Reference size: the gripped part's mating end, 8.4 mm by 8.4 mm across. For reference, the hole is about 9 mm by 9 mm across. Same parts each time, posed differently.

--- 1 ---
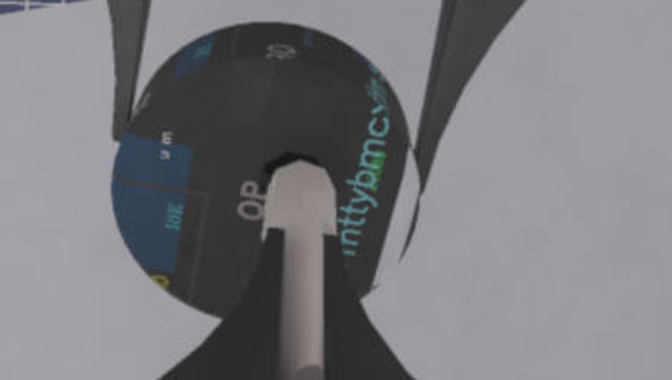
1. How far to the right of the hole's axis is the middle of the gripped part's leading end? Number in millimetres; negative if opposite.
1
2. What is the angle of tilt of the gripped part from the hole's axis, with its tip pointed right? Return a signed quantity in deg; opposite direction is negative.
0
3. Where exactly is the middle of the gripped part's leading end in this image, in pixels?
(300, 189)
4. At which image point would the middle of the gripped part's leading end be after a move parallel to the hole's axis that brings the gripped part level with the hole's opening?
(301, 176)
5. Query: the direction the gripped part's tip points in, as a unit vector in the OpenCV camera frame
[0.03, -0.47, 0.88]

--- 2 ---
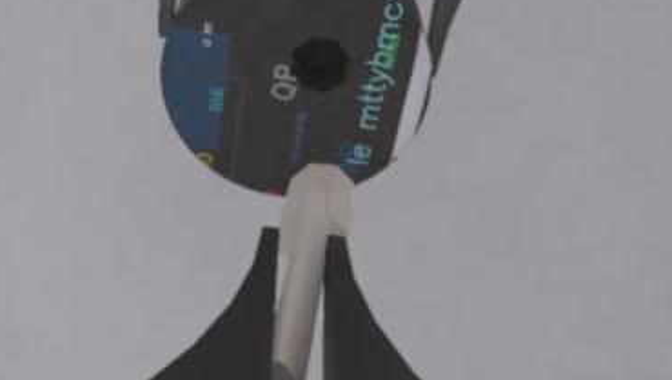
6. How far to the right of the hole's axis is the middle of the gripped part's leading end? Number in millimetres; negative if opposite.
1
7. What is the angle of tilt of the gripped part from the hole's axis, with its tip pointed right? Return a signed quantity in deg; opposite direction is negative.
6
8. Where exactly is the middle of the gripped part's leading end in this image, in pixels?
(322, 190)
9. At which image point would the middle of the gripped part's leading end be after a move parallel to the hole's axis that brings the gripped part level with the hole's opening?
(323, 94)
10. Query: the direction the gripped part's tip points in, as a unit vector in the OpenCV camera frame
[0.14, -0.46, 0.88]

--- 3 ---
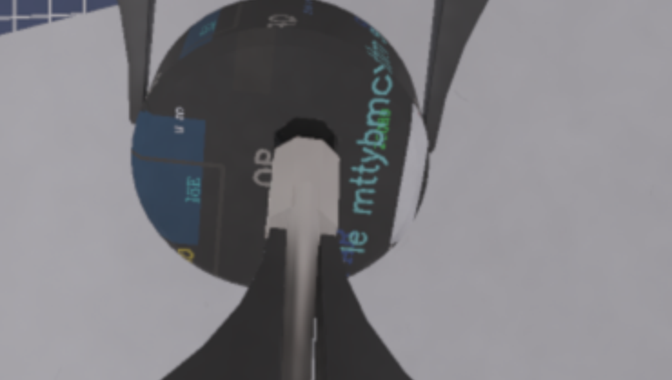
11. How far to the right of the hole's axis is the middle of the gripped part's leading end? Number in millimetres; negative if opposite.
0
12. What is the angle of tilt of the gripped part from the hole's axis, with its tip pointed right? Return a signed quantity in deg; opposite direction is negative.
1
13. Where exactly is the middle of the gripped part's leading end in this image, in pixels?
(305, 161)
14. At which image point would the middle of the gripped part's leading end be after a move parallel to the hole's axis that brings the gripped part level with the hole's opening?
(306, 128)
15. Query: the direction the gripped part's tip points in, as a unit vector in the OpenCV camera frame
[0.06, -0.69, 0.72]

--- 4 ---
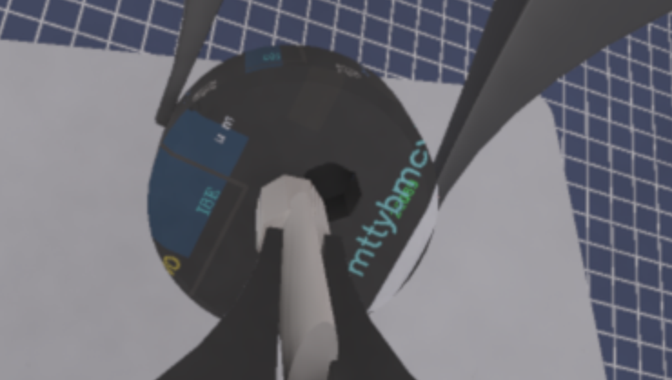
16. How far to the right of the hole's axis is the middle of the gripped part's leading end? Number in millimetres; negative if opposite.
-6
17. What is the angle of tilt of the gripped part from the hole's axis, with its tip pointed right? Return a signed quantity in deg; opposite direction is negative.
0
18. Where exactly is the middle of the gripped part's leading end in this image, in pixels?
(289, 205)
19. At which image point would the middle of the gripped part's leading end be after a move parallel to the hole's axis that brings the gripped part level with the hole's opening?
(285, 176)
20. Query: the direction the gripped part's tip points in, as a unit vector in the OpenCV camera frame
[-0.04, -0.33, 0.94]

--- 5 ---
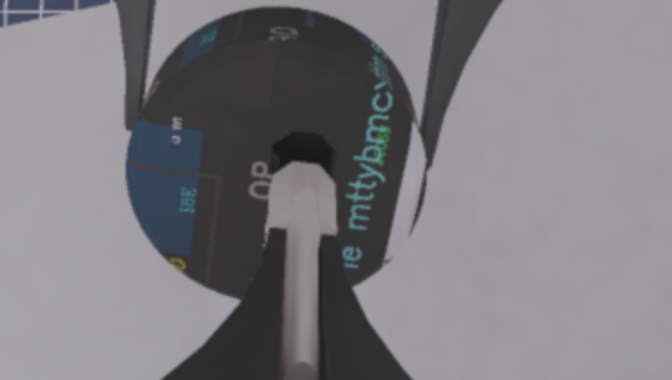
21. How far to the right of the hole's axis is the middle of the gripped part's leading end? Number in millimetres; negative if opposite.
0
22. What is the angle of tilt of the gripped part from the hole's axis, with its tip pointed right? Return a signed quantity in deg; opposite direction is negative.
0
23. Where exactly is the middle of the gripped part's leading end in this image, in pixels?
(301, 189)
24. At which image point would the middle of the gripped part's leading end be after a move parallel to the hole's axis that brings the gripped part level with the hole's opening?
(302, 161)
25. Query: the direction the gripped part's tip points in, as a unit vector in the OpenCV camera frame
[0.03, -0.47, 0.88]

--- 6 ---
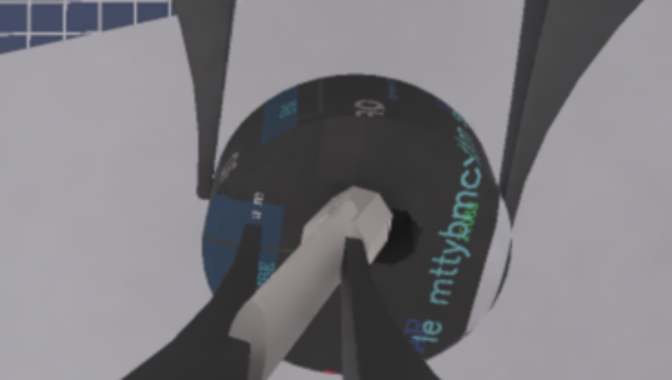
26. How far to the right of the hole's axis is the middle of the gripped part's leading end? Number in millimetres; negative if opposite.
-3
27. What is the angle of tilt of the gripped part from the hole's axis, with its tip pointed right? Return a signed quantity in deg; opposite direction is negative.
16
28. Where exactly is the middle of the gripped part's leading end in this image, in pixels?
(360, 217)
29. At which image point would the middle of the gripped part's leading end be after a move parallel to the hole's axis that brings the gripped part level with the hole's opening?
(359, 211)
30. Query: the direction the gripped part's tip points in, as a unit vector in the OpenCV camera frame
[0.33, -0.26, 0.91]

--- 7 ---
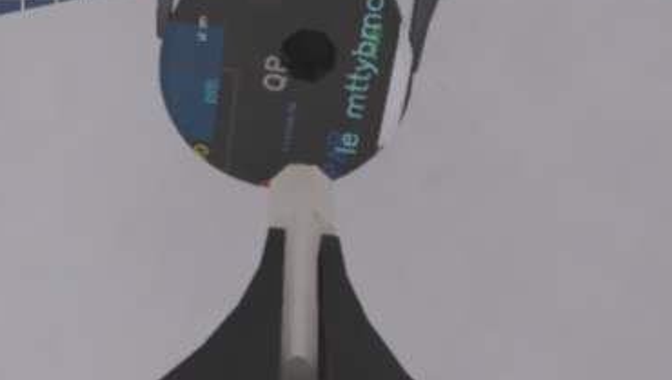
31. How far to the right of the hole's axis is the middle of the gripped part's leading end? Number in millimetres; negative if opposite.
-1
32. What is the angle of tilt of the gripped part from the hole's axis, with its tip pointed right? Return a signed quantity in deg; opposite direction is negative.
0
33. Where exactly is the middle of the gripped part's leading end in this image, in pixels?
(301, 191)
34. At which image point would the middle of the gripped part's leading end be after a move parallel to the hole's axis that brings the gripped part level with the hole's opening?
(304, 88)
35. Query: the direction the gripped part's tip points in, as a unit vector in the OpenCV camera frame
[0.03, -0.45, 0.89]

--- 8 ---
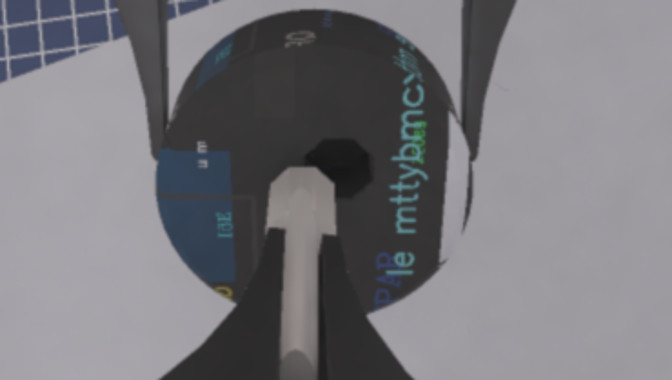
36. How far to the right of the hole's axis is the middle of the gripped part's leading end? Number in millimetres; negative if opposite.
-5
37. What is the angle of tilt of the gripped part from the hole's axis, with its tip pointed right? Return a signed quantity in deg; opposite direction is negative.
0
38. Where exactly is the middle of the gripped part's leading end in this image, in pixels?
(302, 194)
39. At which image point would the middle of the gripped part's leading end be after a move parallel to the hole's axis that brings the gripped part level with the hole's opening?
(302, 189)
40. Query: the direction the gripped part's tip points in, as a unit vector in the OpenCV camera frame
[0.03, -0.43, 0.90]
